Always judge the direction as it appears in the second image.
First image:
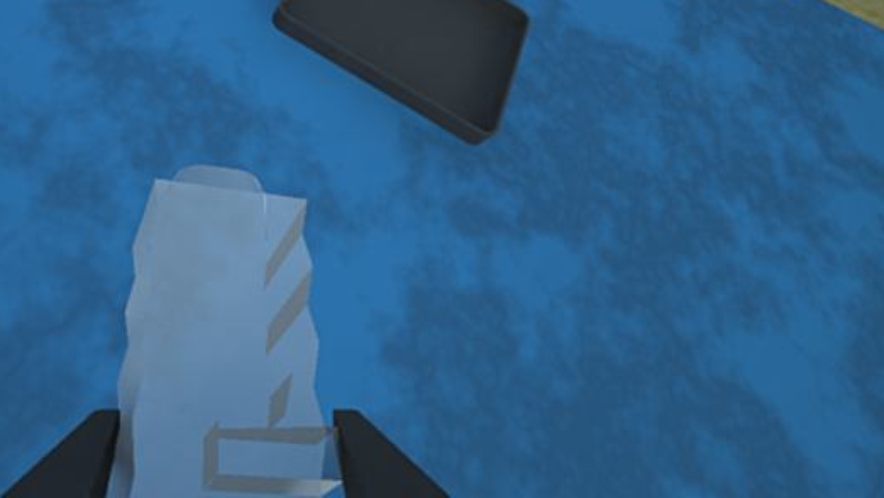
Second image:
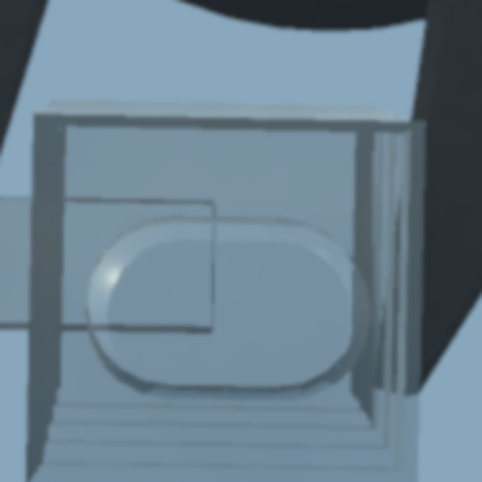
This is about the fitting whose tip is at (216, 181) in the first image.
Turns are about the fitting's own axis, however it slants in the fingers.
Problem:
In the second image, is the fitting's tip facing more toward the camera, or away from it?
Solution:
toward

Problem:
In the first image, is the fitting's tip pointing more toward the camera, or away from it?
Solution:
away

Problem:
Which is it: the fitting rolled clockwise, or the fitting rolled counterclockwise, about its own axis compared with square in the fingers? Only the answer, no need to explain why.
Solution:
counterclockwise

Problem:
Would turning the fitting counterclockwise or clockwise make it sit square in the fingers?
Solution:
clockwise
